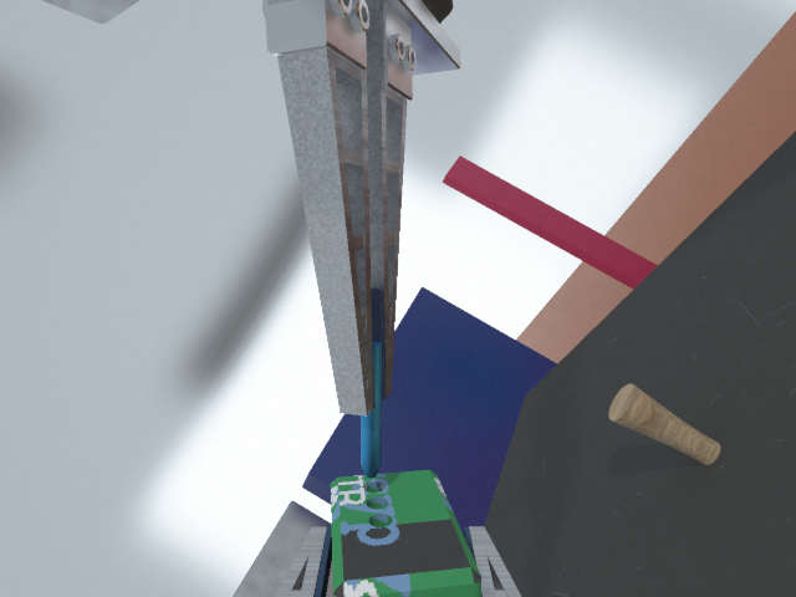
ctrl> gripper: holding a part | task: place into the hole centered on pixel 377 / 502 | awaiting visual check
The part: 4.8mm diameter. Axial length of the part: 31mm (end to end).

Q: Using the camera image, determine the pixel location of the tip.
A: (371, 475)
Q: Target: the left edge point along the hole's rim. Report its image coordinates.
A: (366, 503)
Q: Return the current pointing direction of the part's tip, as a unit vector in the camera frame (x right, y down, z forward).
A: [-0.01, 0.98, 0.19]
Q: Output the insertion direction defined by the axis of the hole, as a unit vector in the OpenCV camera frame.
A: [0.02, 0.99, 0.16]
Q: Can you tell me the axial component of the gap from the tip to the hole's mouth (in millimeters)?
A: 5.1 mm
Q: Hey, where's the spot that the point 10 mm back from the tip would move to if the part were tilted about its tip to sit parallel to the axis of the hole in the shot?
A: (369, 434)
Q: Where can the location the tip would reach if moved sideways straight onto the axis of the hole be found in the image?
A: (376, 482)
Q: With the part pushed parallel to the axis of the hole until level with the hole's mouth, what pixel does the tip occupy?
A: (371, 495)
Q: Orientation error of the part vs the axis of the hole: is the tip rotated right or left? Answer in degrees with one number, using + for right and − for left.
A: -1
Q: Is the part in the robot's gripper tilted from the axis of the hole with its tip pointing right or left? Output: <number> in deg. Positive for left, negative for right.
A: 1
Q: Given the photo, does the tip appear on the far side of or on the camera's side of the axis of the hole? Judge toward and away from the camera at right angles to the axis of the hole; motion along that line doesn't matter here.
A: Far side
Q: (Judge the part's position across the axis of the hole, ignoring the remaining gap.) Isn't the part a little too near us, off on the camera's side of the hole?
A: No
